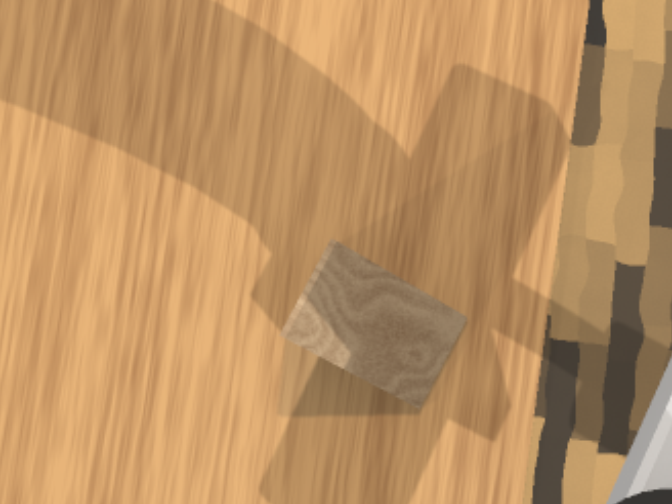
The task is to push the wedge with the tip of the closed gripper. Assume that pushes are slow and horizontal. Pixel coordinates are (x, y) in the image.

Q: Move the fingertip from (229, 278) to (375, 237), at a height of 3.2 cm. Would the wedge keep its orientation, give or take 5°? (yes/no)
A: no

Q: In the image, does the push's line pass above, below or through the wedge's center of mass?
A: Above it

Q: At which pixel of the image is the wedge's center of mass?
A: (356, 316)

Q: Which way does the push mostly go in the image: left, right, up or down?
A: right
